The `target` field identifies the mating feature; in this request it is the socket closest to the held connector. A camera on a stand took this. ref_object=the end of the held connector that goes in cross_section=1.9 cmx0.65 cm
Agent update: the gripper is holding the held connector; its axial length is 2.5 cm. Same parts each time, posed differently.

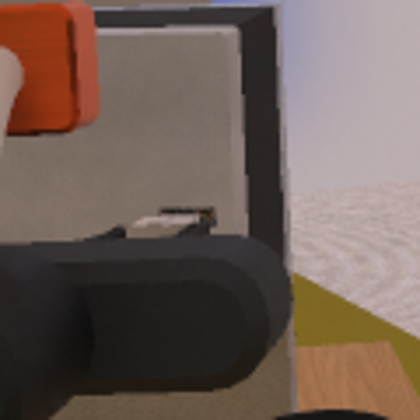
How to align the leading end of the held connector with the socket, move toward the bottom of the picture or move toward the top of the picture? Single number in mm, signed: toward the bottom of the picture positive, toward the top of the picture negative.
+1.9
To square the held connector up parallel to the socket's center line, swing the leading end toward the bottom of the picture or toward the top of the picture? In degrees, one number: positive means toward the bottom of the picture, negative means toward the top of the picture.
-4
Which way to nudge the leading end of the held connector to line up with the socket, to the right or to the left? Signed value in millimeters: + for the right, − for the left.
+0.2
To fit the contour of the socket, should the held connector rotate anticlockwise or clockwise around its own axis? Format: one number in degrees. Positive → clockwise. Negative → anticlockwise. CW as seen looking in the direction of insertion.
+2
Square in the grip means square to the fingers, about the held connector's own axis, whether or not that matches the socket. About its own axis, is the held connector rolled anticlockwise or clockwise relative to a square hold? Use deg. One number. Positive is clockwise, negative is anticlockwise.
0
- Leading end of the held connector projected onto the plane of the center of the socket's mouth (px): (187, 212)
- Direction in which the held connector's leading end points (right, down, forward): [0.12, -0.03, 0.99]
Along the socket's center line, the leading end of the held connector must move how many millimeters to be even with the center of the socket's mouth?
Hard to tell at this size: probably 0 to 40 mm. A closer look would settle it.

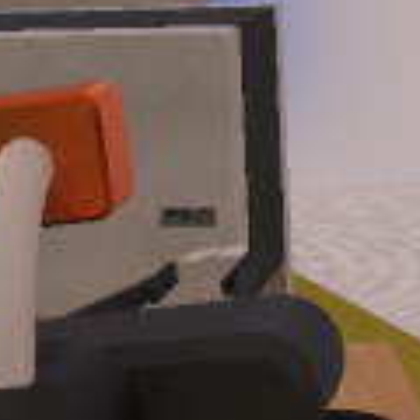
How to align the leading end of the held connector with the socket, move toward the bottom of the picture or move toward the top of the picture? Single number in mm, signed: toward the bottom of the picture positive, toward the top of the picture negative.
-8.9
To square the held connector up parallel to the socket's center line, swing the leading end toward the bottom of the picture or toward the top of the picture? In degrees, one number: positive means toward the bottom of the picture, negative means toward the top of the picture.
-4
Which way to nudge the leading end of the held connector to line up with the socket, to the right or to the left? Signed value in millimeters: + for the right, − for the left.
-15.5
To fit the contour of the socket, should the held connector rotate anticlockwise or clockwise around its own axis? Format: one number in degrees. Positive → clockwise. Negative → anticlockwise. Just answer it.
+6
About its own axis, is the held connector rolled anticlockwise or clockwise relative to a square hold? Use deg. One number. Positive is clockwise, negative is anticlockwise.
0
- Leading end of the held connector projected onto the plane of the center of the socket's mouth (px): (233, 245)
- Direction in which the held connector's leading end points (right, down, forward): [0.09, -0.02, 1.00]
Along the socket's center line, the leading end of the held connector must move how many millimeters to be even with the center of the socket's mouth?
Hard to tell at this size: probably 0 to 38 mm. A closer look would settle it.

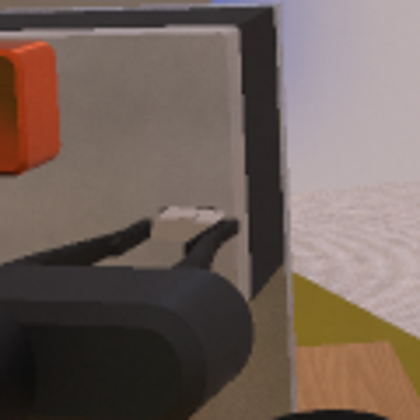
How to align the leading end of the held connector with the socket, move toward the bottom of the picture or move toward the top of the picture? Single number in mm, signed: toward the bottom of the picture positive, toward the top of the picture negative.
+2.0
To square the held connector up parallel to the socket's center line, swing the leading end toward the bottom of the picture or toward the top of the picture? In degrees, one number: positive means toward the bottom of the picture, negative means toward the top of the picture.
-2
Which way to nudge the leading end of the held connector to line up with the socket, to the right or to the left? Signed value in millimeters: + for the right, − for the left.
-5.4
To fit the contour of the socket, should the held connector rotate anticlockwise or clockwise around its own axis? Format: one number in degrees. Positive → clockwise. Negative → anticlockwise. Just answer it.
-7
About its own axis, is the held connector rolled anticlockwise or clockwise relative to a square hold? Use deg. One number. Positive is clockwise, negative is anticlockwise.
+6
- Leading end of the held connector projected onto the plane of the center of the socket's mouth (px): (203, 212)
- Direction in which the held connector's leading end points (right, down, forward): [0.10, -0.05, 0.99]
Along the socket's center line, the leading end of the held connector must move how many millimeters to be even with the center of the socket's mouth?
Hard to tell at this size: probably 0 to 29 mm. A closer look would settle it.

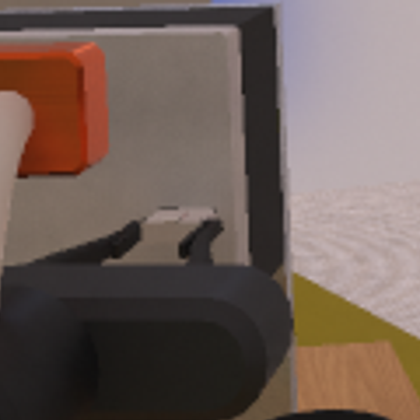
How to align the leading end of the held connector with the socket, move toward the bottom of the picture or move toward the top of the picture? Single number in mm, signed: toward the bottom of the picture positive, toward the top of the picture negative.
0.0
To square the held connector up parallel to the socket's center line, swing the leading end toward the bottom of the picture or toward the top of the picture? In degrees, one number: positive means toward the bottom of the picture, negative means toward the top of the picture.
0
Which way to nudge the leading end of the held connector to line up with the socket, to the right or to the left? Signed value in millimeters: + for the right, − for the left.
0.0
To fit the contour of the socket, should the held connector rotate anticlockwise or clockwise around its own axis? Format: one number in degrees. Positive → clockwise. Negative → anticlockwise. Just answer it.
0
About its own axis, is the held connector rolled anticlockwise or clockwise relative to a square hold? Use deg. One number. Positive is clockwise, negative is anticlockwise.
0
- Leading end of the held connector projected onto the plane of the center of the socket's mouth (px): (187, 217)
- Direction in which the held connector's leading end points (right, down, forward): [0.15, -0.09, 0.99]
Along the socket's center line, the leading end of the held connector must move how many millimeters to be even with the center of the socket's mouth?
Hard to tell at this size: probably 0 to 19 mm. A closer look would settle it.
